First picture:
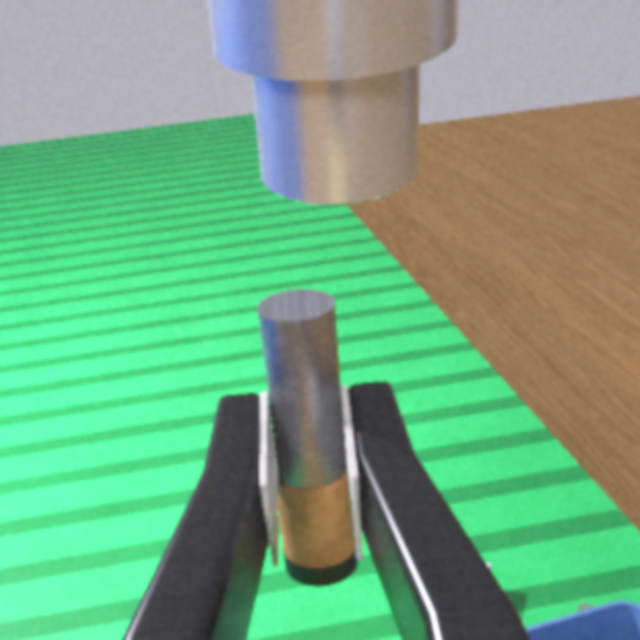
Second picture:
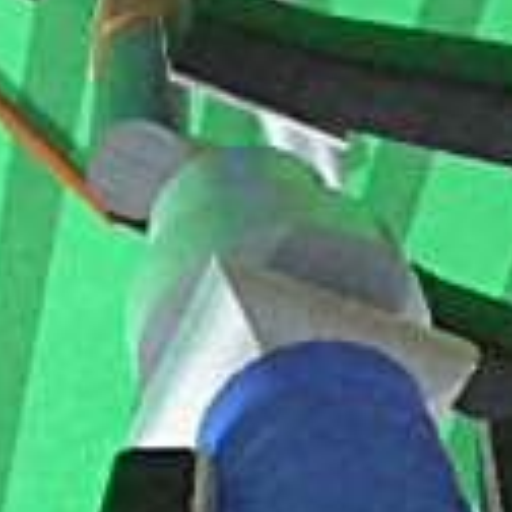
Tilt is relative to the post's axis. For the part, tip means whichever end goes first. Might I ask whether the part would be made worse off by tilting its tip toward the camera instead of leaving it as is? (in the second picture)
Yes
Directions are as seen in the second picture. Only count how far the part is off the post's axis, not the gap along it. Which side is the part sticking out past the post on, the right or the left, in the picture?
right
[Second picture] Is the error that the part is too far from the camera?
No
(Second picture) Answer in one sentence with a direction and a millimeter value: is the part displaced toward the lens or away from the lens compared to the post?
It is displaced 4.3 mm toward the lens.
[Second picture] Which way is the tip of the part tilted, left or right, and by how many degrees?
Left, 8 degrees
